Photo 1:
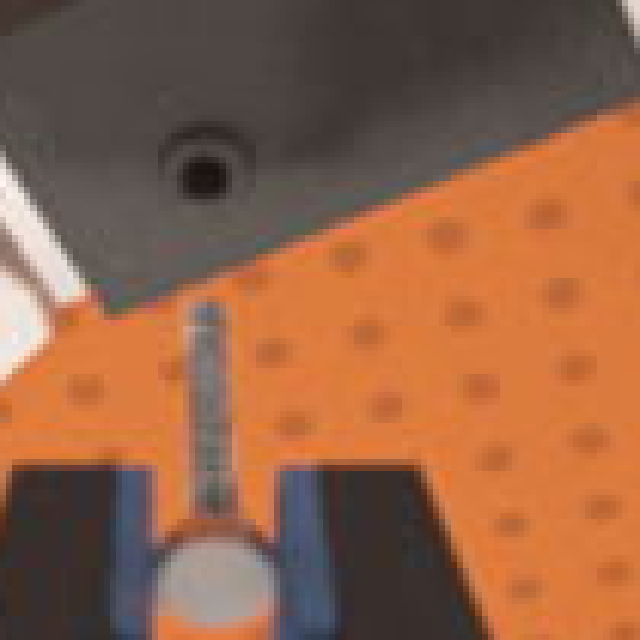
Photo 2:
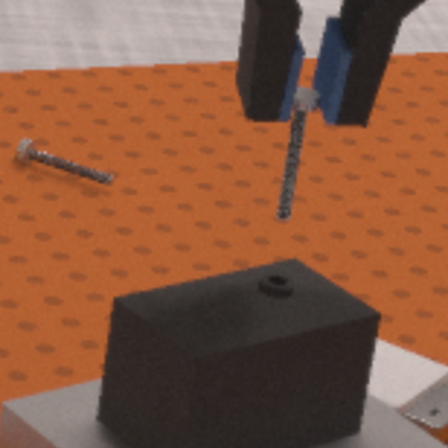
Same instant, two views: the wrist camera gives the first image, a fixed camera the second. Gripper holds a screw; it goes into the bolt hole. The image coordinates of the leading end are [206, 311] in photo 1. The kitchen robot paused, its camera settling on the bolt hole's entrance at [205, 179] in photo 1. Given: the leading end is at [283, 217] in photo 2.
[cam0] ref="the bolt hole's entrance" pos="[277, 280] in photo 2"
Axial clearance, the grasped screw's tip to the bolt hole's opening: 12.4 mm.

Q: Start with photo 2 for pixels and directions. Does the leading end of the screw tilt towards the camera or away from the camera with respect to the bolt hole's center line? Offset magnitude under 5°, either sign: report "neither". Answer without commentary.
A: neither

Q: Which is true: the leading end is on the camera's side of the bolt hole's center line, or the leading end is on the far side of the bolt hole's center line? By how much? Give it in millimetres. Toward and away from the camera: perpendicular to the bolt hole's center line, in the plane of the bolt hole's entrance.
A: far side, 3.5 mm

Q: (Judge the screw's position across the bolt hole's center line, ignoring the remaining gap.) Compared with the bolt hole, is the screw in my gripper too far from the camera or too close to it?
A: It's too far from the camera.
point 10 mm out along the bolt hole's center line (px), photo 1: [208, 252]
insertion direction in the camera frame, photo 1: [0.00, -0.51, 0.86]
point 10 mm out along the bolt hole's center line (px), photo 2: [284, 235]
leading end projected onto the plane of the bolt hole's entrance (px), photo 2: [274, 272]
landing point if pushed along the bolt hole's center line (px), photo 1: [203, 217]
